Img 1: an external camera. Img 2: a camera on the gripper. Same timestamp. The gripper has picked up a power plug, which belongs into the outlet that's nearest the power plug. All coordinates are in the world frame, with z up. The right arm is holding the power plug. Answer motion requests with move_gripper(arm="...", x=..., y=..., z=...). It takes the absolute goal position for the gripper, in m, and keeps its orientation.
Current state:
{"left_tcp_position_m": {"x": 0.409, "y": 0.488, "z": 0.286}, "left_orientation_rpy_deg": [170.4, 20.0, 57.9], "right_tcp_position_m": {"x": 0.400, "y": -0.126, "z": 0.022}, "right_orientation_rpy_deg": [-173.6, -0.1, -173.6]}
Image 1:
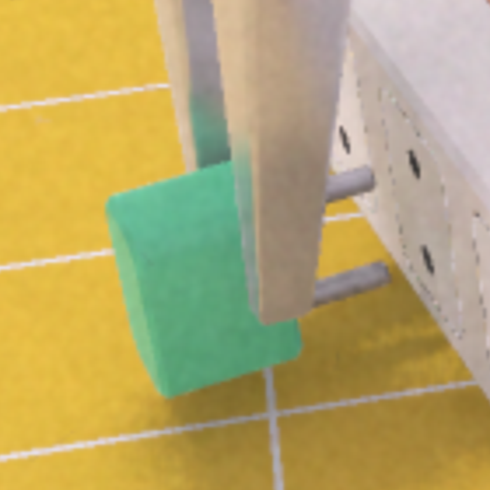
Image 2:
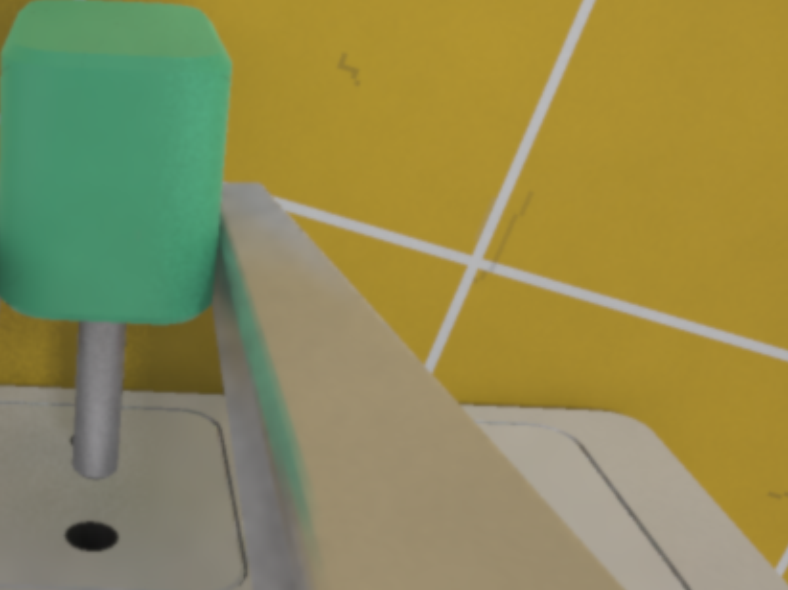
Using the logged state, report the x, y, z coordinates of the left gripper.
{"x": 0.409, "y": 0.488, "z": 0.286}

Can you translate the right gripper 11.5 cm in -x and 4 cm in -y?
move_gripper(arm="right", x=0.285, y=-0.166, z=0.022)
